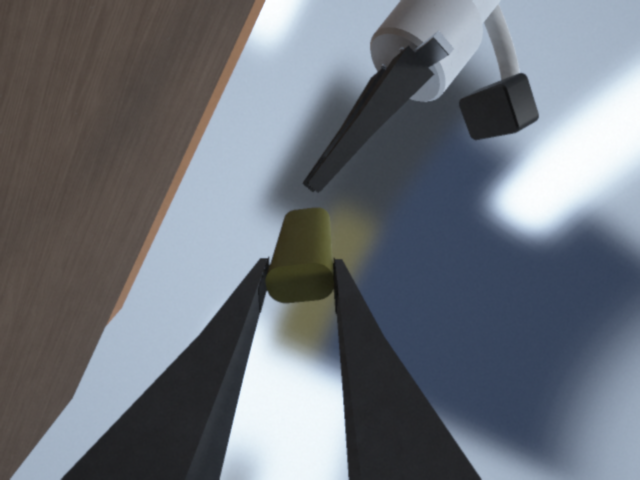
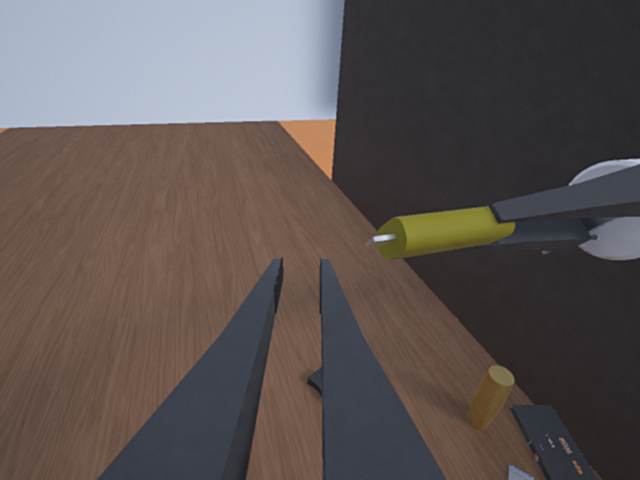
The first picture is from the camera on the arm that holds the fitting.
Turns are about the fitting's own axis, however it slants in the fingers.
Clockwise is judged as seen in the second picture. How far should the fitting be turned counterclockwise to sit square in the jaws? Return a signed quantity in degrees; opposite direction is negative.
8
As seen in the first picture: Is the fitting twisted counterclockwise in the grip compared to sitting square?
Yes
